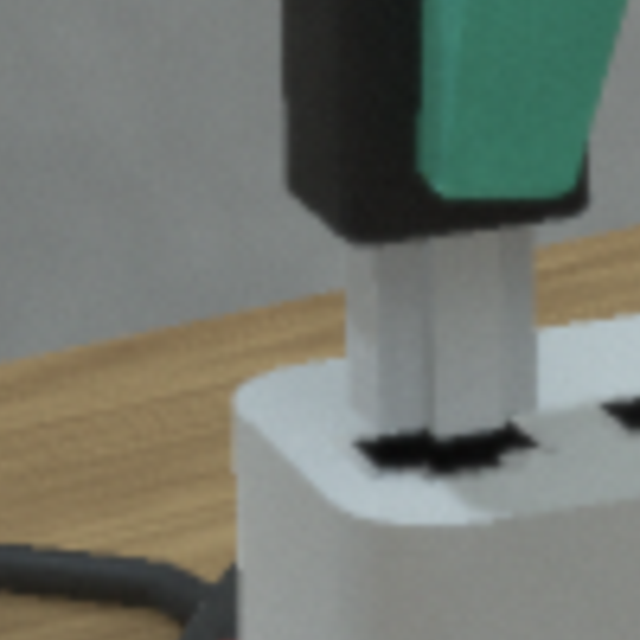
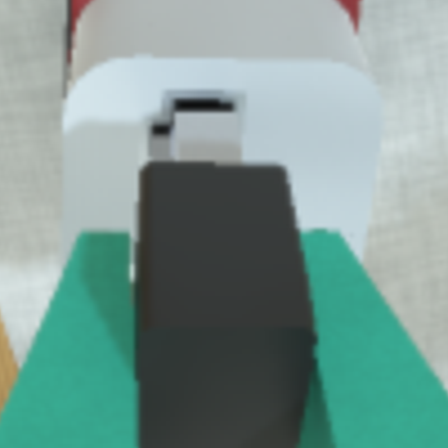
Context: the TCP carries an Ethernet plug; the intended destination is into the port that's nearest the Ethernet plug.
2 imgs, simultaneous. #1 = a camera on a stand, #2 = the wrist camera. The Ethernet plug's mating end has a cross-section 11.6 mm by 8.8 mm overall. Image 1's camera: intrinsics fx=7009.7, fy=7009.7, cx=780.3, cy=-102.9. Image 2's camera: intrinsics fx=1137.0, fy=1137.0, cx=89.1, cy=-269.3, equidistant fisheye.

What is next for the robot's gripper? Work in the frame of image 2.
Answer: It's lined up and straight, so slide it straight in.
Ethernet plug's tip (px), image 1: (443, 410)
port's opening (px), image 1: (444, 445)
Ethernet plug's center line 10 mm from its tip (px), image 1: (439, 274)
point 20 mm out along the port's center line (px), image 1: (438, 171)
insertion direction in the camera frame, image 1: [0.01, 0.96, 0.27]
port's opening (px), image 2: (200, 144)
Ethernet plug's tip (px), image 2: (201, 156)
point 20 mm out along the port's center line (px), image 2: (209, 250)
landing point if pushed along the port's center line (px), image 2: (200, 144)
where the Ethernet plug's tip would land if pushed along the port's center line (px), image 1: (443, 445)
